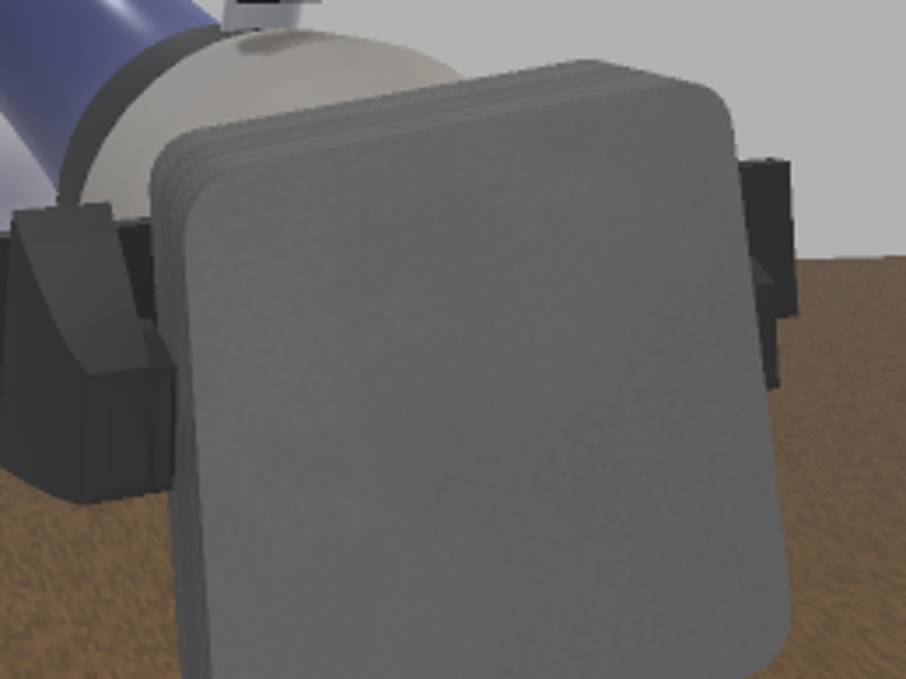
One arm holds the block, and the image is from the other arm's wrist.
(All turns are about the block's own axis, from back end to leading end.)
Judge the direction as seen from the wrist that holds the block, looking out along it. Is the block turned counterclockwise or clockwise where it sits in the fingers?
Clockwise

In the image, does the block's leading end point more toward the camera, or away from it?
Toward

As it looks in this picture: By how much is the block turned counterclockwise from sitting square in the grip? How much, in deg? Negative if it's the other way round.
6
